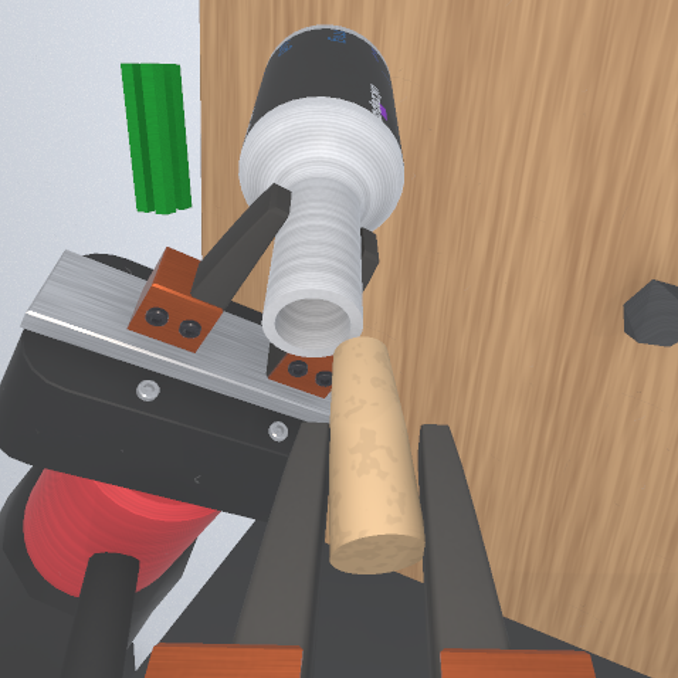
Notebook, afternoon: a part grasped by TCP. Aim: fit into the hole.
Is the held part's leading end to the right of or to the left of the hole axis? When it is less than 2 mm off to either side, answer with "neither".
right
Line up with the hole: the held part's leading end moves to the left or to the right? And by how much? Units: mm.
left, 9 mm
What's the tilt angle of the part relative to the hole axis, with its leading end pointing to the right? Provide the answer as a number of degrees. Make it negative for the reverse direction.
-3.2
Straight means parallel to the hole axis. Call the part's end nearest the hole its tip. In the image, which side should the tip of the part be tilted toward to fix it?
Right
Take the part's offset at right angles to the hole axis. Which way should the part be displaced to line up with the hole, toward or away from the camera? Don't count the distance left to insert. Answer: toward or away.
toward
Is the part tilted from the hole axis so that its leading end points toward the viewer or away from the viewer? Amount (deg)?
toward, 1.1 deg
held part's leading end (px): (360, 354)
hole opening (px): (312, 325)
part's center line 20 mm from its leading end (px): (369, 451)
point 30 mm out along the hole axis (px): (303, 478)
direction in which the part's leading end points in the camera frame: [-0.10, -0.64, 0.76]
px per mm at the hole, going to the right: 5.3
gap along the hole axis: 3 mm
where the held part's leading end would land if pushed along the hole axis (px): (360, 343)
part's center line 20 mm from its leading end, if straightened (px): (362, 451)
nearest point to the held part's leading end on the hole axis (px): (312, 335)
